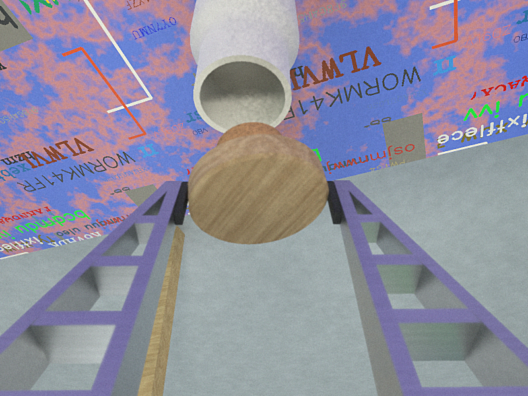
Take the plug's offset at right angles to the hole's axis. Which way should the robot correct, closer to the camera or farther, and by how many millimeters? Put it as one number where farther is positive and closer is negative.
-4 mm
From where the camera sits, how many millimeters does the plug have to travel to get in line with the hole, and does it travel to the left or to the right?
3 mm, to the left
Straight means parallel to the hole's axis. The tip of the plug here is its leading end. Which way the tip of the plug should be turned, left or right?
It should be turned to the right.
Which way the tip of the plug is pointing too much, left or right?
It points too much to the left.
